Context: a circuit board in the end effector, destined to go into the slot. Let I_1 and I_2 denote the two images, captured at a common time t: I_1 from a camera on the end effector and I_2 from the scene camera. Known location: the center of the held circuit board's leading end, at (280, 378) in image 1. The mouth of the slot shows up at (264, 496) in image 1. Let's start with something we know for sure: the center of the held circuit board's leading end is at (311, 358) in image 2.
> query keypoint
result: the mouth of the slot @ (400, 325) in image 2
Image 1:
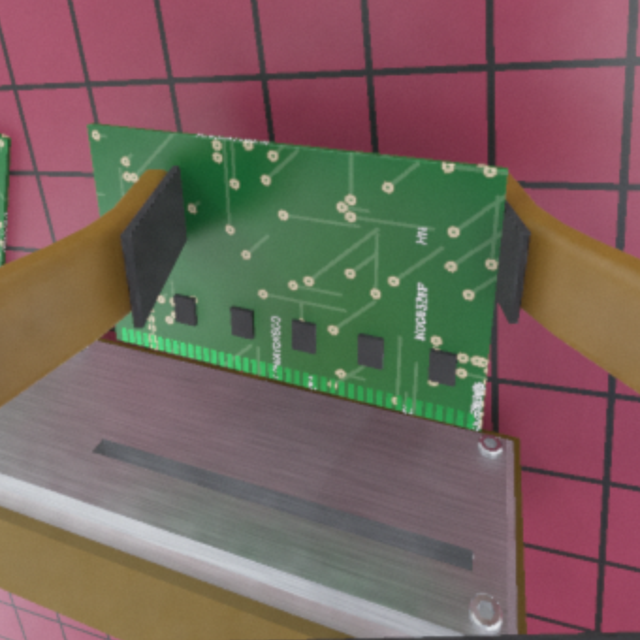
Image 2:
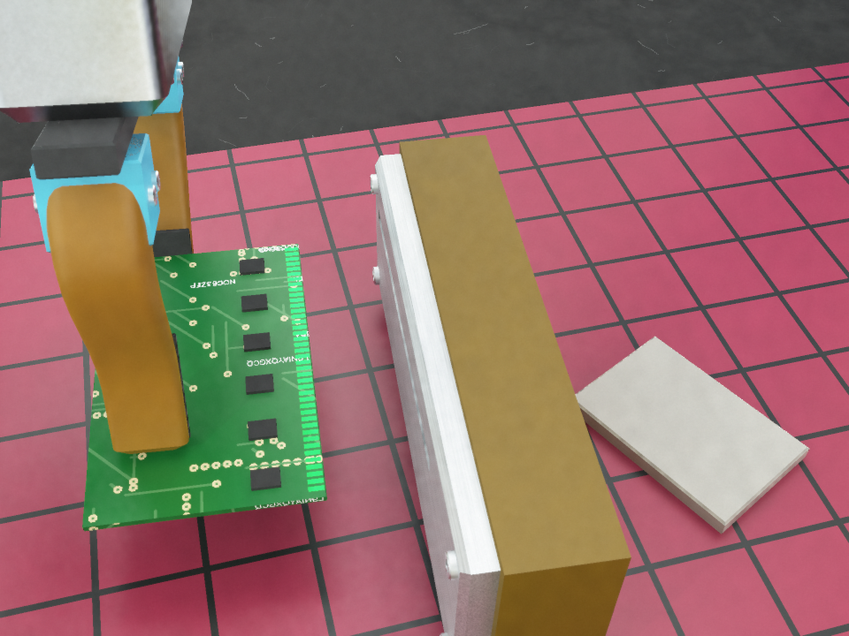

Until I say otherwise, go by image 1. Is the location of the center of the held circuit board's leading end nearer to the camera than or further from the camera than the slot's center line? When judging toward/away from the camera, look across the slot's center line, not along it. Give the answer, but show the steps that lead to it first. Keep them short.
Image 1: leading end at (280, 378), slot at (264, 496)
Image 2: leading end at (311, 358), slot at (400, 325)
Let g be the gap along the axis, d the offset away from image 1's camera, and s the offset to the right in image 1
s ≈ 4.4 mm
In image 1 it looks 20.6 mm out along the axis: 0.62 g + 0.78 d - 0.02 s = 20.6
In image 2 it looks 23.6 mm out along the axis: 0.99 g + 0.04 d + 0.09 s = 23.6
Solving: g = 23.1 mm, d = 8.2 mm
So: further
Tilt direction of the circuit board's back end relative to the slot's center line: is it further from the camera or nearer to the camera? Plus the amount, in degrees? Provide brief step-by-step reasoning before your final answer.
Leading end at (280, 378)
50 mm back along its center line: (272, 162)
If it were straight, that would be at (272, 162)
The difference has a component of 0.0 px further from the camera
At about 1.82 px/mm, that's 0.0 / 1.82 = 0.0 mm
Its back end leans asin(0.0 / 50) = 0° that way
So: 0°
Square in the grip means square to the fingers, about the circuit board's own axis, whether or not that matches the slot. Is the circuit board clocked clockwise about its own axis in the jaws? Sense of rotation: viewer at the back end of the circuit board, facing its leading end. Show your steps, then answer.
Across its leading end, its midline runs from (126, 339) to (470, 426)
Square in the fingers, that would run from (93, 381) to (464, 376)
So it's rolled about 19° clockwise
So: yes
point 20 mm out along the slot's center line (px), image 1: (261, 422)
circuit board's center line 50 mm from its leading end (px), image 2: (110, 379)
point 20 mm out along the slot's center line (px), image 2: (321, 333)
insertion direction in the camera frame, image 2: [0.99, -0.10, 0.12]
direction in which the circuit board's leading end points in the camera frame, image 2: [0.99, -0.10, 0.12]
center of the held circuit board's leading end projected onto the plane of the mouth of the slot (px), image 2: (400, 348)
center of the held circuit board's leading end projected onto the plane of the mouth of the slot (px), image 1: (283, 460)
